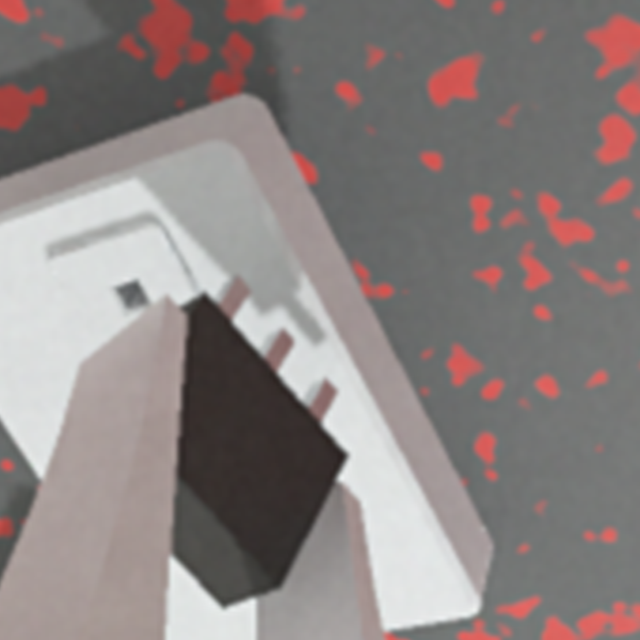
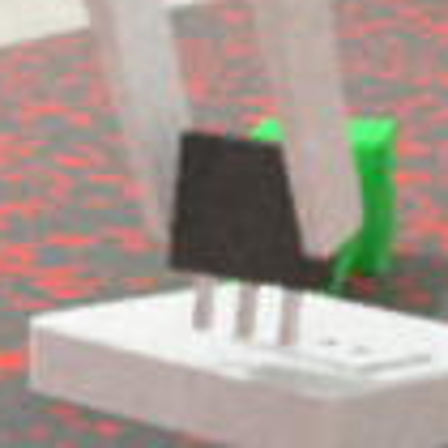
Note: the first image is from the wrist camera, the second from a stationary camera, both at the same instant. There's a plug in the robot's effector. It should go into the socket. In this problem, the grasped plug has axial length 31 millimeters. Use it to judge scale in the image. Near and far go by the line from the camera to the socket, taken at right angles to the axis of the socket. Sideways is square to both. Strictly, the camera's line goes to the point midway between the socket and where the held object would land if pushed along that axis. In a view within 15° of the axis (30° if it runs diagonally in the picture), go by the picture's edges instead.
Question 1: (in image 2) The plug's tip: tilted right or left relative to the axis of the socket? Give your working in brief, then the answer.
Tip at (243, 338)
30 mm back along its center line: (263, 146)
If it were straight, that would be at (244, 146)
The difference has a component of 18.5 px right
At about 6.53 px/mm, that's 18.5 / 6.53 = 2.8 mm
Its rear end leans asin(2.8 / 30) = 5° that way, so its tip points left
Answer: left
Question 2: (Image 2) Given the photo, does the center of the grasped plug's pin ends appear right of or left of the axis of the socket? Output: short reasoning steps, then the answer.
Tip at (243, 338), socket at (328, 341)
Gap along the axis ≈ 2.7 mm
Pushed straight in, it lands at (243, 355)
Its miss has a component of 85.1 px left
Scale that way ≈ 6.38 px/mm
Offset = 85.1 / 6.38 = 13.3 mm
Answer: left
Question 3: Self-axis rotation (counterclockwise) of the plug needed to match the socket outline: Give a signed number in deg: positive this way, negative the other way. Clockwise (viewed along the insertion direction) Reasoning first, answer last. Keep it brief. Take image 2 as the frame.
Across its tip, its midline runs from (194, 329) to (293, 347)
Matched to the socket, that would run from (204, 328) to (283, 348)
So it's rolled about 15° counterclockwise
Answer: -15
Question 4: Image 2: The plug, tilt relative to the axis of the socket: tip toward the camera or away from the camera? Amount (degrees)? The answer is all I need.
toward, 5°
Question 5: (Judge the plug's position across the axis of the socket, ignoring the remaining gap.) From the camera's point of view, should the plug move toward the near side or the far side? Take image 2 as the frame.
Toward the far side.
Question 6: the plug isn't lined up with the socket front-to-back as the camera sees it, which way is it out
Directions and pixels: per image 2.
forward, toward the camera
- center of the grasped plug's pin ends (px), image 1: (282, 337)
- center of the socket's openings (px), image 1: (162, 349)
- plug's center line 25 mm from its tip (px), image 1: (196, 479)
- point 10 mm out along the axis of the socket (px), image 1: (135, 399)
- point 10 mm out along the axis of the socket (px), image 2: (329, 280)
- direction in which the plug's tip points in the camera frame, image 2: [-0.11, 0.99, 0.11]
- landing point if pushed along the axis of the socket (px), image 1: (288, 324)
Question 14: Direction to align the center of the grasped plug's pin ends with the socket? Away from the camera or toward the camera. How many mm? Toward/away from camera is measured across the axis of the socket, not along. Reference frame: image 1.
away, 12.0 mm
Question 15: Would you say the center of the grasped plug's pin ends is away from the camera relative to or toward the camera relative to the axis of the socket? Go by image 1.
toward
